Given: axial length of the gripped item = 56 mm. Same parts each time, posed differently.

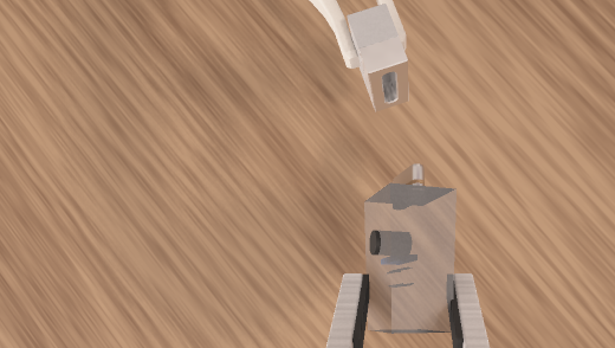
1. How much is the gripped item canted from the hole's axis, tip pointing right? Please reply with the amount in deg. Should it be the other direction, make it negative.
19.4
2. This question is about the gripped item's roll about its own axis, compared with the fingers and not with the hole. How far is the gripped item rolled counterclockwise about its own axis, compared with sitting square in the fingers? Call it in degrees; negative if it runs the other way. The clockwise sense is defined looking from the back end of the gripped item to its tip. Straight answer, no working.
-20.3
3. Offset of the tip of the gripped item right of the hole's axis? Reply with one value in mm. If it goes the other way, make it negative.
-4.8
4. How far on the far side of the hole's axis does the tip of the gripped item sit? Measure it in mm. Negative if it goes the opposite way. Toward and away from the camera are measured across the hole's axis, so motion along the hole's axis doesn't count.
6.9

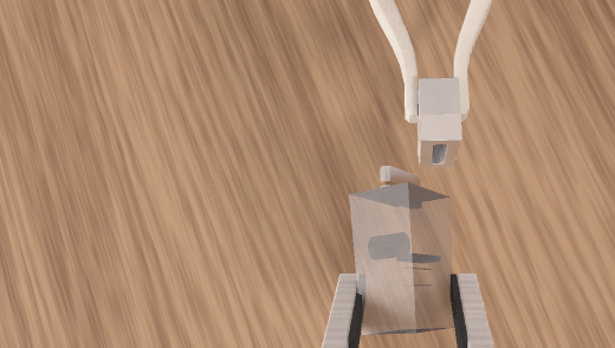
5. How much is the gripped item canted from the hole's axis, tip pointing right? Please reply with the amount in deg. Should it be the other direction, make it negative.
-2.3
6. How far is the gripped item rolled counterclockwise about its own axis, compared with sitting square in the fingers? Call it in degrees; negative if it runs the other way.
30.8
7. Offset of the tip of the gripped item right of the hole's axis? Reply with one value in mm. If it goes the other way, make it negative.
-14.7
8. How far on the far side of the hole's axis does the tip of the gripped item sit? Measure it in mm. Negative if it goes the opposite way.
-4.0

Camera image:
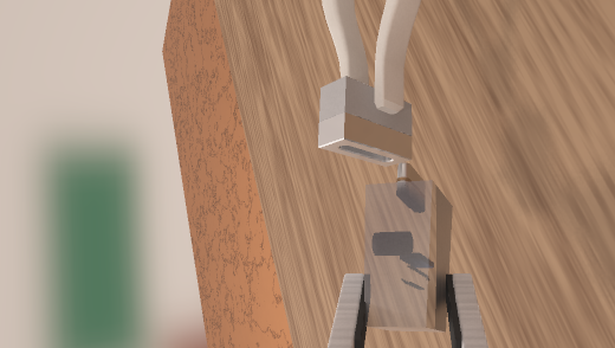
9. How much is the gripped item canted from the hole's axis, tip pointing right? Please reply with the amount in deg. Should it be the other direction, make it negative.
2.2
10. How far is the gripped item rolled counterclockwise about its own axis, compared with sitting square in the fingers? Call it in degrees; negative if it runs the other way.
17.3
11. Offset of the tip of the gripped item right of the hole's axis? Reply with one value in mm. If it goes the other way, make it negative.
17.3
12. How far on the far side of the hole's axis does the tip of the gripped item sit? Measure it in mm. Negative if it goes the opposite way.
2.1

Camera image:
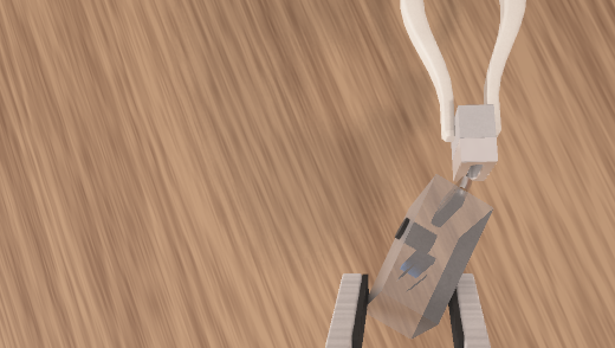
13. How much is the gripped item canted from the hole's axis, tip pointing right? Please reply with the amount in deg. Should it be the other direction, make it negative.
22.7
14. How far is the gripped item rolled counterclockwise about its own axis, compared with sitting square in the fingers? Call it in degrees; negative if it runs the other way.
-19.8
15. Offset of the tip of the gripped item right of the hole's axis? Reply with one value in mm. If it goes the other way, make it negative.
-7.5
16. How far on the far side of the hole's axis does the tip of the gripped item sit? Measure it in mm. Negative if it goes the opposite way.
-12.9

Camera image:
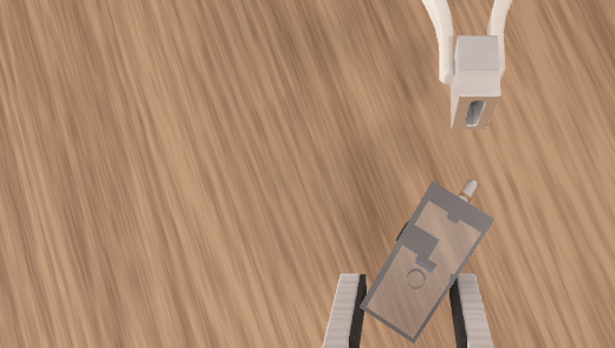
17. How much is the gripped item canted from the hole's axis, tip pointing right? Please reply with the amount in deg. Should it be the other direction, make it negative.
32.0
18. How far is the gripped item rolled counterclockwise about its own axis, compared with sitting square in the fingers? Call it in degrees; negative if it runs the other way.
0.1
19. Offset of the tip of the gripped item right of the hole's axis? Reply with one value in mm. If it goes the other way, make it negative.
-2.1
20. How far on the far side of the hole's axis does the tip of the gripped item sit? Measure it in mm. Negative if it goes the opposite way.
-1.0

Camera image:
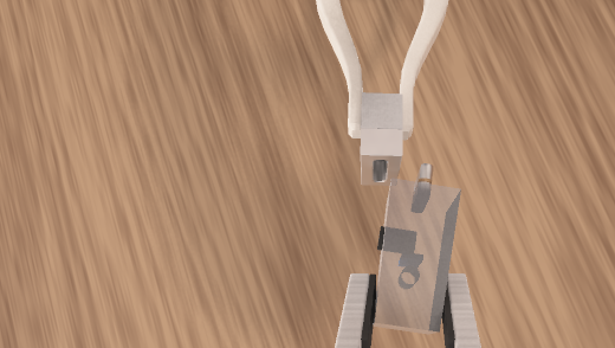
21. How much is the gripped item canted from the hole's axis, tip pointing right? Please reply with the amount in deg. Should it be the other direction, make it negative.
8.0
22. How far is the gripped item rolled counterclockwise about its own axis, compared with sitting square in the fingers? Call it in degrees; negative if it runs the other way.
-5.5
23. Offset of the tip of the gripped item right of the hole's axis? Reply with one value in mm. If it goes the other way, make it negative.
16.6
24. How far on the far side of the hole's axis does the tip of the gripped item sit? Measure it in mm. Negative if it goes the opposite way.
1.7

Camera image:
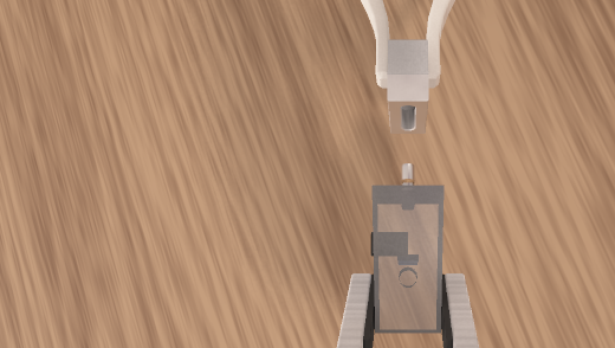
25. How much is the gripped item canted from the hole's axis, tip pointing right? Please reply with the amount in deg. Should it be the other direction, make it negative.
0.0
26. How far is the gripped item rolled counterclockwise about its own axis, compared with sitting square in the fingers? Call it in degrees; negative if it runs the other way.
0.0
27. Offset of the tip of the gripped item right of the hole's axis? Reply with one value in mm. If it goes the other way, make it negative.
0.0
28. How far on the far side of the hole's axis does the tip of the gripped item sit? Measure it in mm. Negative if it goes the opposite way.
0.0

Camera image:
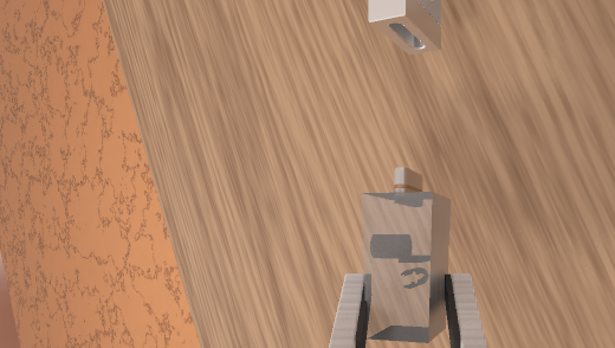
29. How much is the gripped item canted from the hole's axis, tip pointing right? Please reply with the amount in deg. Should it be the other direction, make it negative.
0.0
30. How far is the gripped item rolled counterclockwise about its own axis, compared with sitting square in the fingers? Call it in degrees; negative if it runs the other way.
15.8
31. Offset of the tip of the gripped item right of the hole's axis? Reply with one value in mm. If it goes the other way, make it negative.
1.1
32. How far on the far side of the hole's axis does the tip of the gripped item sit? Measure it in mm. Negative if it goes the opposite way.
-2.0
